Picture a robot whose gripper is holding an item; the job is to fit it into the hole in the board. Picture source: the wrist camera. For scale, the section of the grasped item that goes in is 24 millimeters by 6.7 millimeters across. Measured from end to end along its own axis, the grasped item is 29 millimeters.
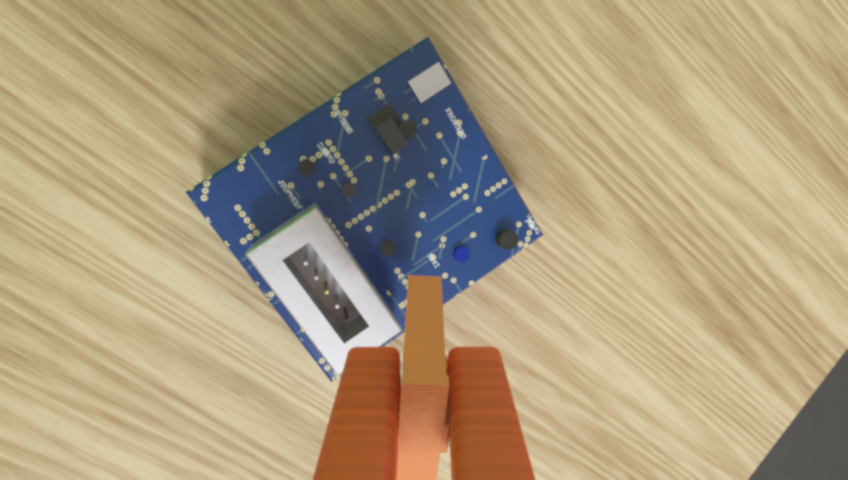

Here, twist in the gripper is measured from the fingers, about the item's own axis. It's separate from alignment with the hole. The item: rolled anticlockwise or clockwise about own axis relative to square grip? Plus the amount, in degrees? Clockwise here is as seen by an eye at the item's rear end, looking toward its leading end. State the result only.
clockwise, 4°
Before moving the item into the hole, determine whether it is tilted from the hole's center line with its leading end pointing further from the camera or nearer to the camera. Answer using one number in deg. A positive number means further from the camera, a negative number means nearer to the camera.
-18
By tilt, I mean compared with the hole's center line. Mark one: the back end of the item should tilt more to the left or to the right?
right
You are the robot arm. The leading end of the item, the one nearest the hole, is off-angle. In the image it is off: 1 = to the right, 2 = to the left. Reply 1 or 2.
1
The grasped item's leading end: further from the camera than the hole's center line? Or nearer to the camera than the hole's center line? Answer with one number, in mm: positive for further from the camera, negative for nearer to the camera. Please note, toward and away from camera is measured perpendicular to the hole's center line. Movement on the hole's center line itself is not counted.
10
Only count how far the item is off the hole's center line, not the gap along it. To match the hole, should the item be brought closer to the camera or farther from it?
Closer
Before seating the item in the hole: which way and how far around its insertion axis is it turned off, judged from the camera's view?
clockwise 34°
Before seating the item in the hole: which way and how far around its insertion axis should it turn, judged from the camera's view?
counterclockwise 34°
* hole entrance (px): (327, 294)
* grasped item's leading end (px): (421, 321)
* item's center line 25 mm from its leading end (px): (420, 416)
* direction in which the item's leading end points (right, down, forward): [0.00, -0.52, 0.85]
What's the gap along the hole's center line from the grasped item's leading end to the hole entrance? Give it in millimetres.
Can't tell exactly from nearly end-on: probably 12 to 25 mm. A look from the side would settle it.
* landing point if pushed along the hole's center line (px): (409, 303)
